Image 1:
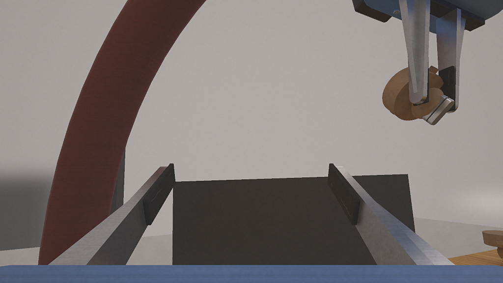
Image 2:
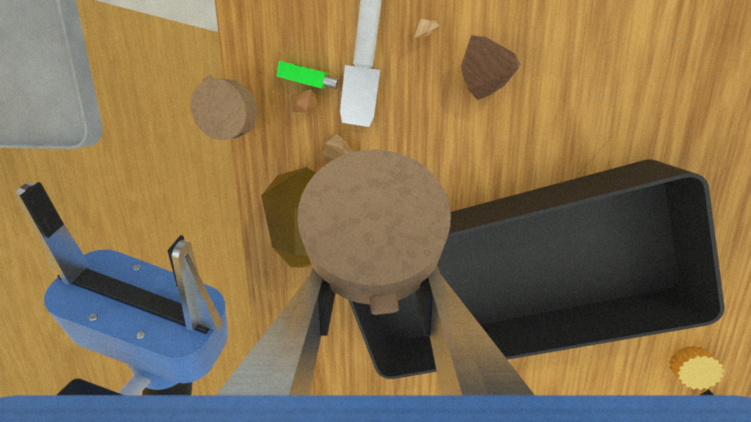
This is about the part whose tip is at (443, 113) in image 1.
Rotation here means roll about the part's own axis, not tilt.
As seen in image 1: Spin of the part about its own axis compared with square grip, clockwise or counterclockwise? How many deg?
clockwise, 6.7°
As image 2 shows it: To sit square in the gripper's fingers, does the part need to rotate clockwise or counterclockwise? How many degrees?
clockwise, 6.7°
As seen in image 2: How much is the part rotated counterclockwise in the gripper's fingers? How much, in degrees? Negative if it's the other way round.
6.7
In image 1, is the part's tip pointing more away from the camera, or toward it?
toward
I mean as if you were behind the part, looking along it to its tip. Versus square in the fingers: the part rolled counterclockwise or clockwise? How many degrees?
counterclockwise, 6.7°
